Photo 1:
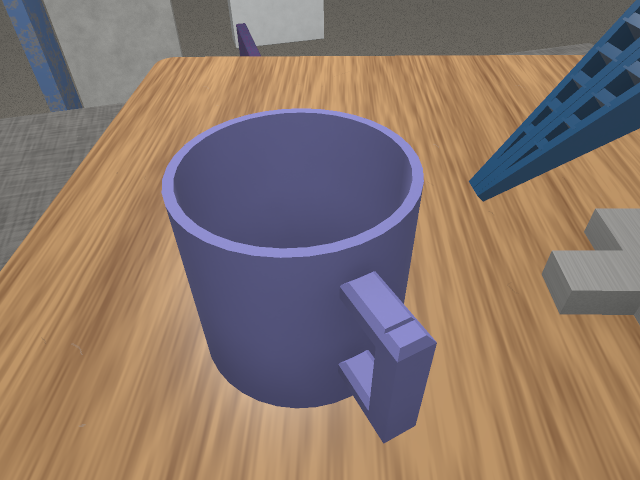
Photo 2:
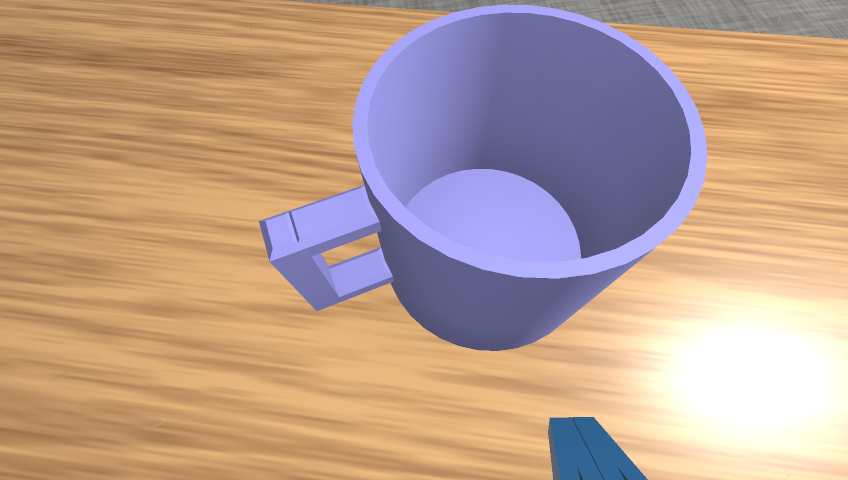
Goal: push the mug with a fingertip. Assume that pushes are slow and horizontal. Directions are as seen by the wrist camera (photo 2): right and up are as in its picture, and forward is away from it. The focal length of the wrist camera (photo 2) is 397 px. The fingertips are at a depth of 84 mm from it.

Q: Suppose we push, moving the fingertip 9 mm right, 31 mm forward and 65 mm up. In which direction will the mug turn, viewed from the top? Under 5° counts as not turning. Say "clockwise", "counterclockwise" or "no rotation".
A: counterclockwise
